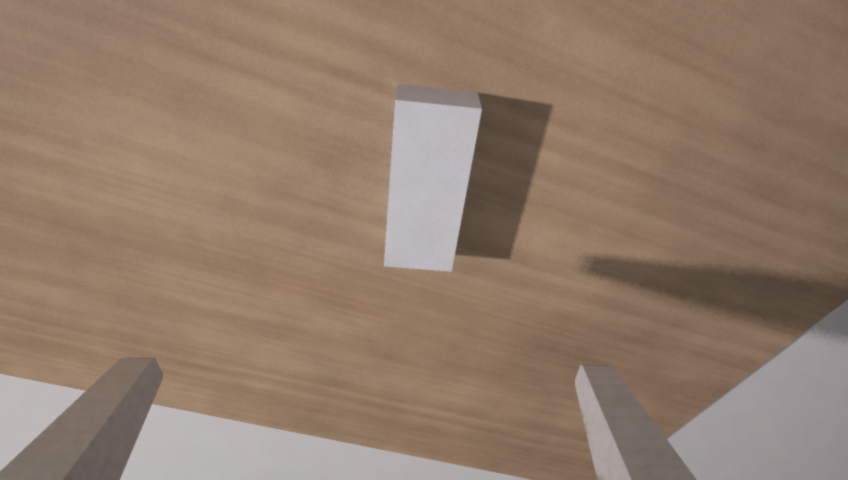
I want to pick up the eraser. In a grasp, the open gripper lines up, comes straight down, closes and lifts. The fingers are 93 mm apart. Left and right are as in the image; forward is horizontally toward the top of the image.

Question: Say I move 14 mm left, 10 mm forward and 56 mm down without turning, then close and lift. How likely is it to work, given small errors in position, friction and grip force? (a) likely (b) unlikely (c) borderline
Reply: c
